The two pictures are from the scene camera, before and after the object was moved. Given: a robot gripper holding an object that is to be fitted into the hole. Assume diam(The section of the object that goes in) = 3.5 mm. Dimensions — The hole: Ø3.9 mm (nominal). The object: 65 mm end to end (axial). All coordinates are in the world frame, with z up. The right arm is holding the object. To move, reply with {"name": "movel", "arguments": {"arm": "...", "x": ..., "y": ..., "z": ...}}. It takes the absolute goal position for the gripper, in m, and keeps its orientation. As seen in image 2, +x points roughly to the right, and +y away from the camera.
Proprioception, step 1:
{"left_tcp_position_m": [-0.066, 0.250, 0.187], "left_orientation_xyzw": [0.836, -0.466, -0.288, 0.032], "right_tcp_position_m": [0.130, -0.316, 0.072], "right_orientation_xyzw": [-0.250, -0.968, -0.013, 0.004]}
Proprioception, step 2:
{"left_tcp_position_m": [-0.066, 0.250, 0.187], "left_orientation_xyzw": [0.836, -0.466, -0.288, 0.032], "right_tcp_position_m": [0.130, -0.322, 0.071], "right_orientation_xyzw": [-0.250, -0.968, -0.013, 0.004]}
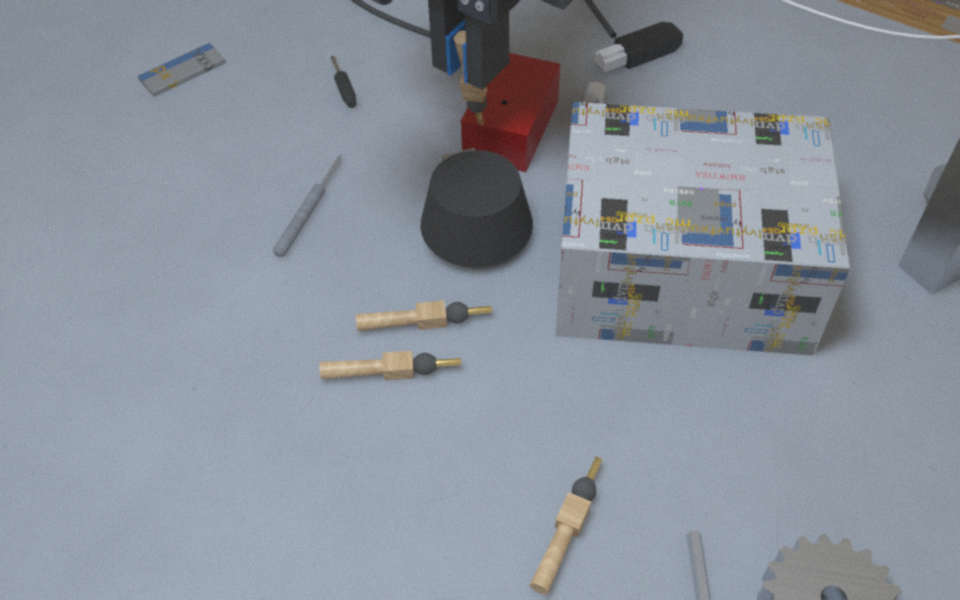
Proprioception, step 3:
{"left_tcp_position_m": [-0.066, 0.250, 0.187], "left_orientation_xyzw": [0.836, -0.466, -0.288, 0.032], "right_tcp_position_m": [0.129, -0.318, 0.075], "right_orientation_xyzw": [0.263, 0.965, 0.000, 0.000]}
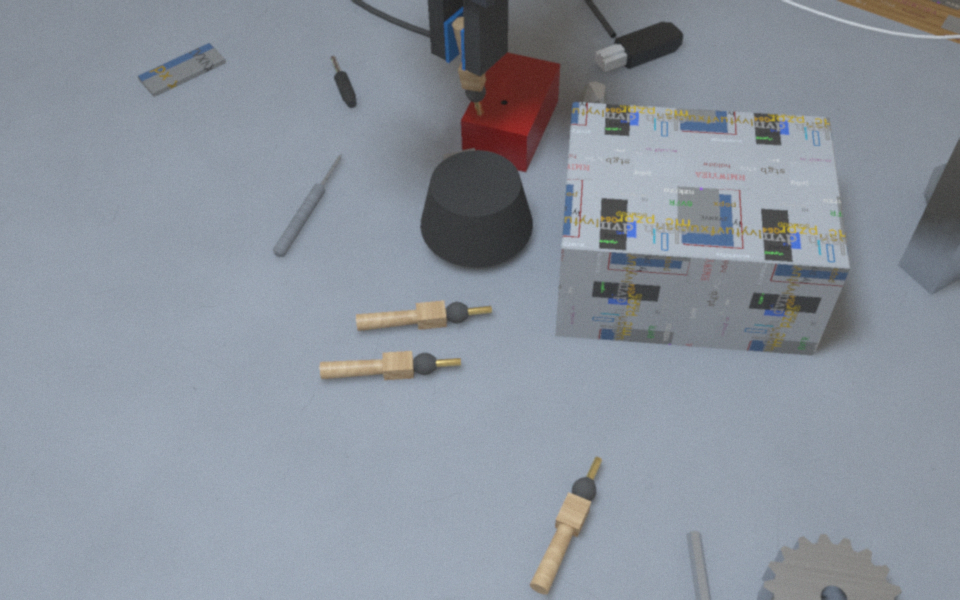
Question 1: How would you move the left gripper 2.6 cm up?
{"name": "movel", "arguments": {"arm": "left", "x": -0.066, "y": 0.250, "z": 0.213}}
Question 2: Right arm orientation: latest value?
[0.263, 0.965, 0.000, 0.000]
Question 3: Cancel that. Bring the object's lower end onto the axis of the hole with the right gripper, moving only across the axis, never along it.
{"name": "movel", "arguments": {"arm": "right", "x": 0.140, "y": -0.302, "z": 0.075}}
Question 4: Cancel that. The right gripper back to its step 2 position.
{"name": "movel", "arguments": {"arm": "right", "x": 0.130, "y": -0.322, "z": 0.071}}
